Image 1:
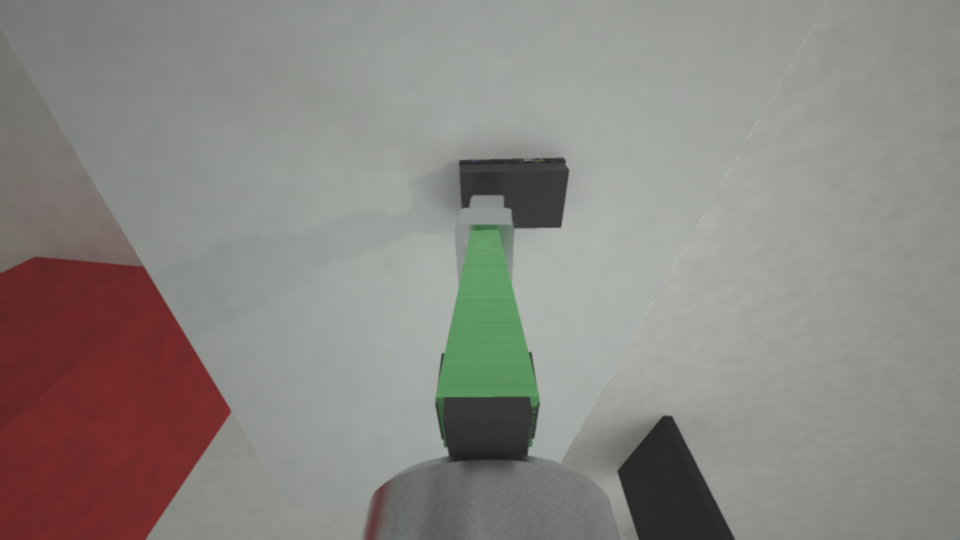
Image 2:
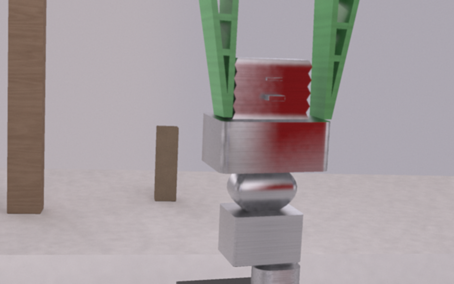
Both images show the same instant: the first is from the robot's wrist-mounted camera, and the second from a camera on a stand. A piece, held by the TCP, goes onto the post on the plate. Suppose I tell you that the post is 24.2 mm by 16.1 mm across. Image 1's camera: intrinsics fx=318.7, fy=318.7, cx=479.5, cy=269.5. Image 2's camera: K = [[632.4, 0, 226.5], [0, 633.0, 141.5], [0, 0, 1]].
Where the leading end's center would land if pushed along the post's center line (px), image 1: (487, 214)
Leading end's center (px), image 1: (487, 216)
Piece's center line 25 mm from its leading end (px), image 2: (260, 205)
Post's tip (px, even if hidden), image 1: (484, 224)
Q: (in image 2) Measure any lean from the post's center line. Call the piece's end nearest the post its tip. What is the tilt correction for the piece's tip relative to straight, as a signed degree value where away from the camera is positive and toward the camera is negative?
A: -3°
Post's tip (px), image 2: (276, 261)
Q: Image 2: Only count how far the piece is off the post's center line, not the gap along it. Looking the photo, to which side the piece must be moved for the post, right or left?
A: Right
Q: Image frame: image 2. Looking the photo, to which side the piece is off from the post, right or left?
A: Left
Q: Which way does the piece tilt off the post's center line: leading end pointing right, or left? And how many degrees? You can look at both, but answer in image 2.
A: 0°
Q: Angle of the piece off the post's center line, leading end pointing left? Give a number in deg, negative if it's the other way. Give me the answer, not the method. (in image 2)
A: 0
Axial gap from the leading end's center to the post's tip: 2.3 mm
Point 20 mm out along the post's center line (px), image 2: (278, 221)
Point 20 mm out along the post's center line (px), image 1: (484, 236)
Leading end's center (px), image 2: (258, 255)
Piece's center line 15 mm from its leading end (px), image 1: (487, 224)
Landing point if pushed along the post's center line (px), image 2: (258, 260)
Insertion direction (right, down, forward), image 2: [-0.04, 0.99, 0.11]
